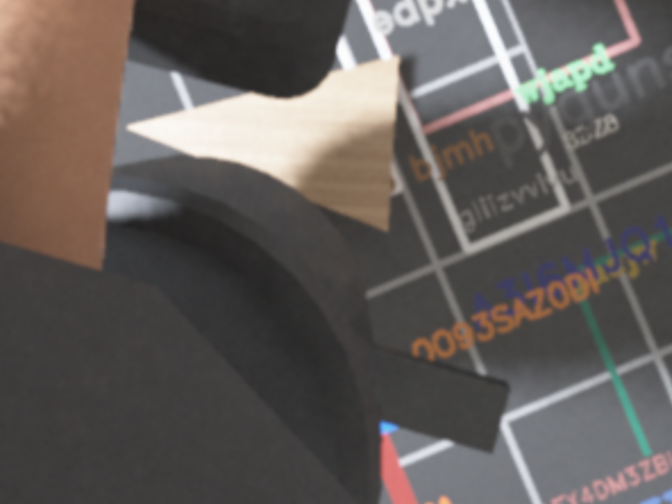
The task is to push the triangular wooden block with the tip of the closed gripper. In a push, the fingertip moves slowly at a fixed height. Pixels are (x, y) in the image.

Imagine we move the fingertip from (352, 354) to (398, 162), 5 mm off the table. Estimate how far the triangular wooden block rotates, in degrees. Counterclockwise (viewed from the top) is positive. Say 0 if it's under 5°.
28
